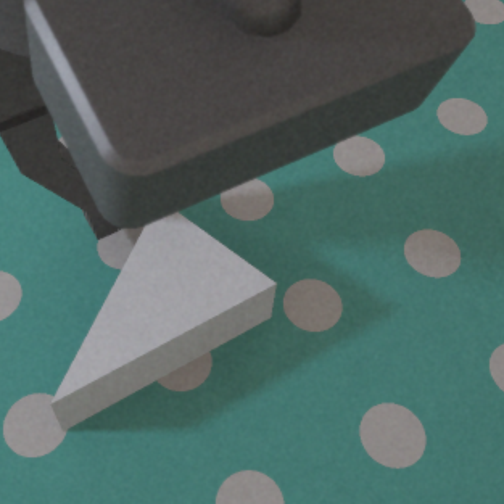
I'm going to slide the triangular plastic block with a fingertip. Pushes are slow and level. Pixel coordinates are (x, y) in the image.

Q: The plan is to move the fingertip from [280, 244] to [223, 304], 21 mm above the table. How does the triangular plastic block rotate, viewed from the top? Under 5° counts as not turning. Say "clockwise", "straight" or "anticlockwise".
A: clockwise
